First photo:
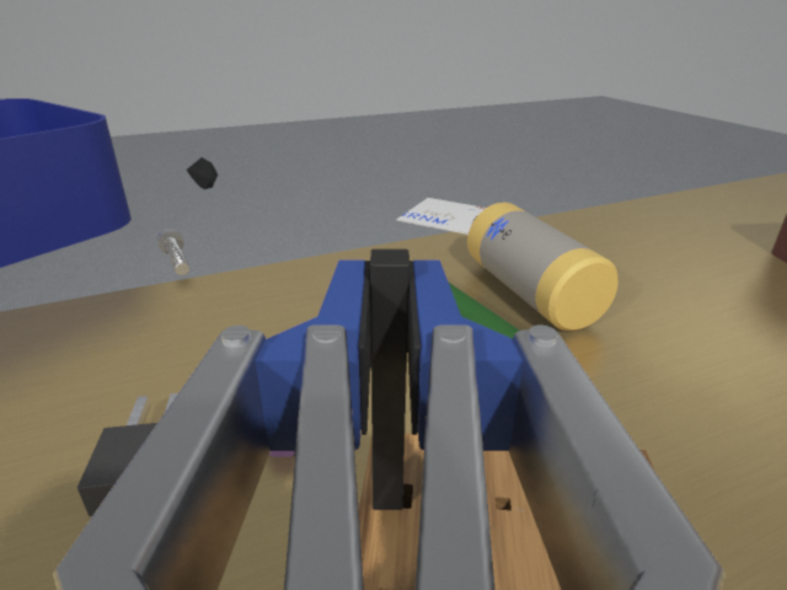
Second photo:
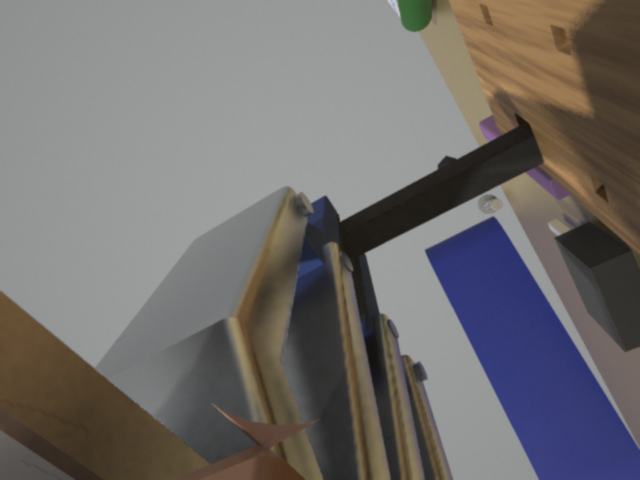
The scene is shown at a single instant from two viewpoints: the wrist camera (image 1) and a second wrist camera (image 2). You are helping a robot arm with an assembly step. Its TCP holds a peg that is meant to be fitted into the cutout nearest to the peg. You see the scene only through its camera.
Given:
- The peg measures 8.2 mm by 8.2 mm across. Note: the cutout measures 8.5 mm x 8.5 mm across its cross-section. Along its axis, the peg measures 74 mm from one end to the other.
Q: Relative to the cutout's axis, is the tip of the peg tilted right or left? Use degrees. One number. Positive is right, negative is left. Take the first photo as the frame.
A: 0

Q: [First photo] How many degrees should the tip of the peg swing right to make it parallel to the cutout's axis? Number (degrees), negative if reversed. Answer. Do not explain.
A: 0

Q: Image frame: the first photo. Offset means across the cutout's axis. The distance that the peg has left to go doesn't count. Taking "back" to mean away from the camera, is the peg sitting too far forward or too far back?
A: too far forward

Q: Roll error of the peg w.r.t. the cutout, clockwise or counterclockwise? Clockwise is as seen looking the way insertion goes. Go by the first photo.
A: counterclockwise

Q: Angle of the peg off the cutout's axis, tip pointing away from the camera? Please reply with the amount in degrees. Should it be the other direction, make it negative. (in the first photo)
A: 0
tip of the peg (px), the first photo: [387, 498]
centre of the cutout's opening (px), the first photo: [397, 495]
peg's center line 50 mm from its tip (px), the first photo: [389, 350]
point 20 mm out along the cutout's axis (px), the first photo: [398, 442]
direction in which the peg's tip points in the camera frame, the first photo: [-0.01, 0.87, 0.49]
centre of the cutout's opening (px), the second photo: [526, 132]
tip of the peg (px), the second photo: [531, 143]
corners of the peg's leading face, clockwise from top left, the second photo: [519, 124], [533, 134], [544, 163], [529, 152]
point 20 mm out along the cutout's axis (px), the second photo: [448, 174]
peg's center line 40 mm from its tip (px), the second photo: [381, 221]
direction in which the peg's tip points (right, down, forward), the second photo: [0.85, -0.45, -0.26]
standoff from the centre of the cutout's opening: 0 mm
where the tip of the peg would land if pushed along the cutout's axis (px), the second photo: [532, 143]
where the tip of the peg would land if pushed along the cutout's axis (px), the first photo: [387, 498]

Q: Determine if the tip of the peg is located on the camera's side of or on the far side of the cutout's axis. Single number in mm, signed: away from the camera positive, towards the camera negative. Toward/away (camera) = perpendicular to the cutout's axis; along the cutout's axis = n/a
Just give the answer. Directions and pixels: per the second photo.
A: 0
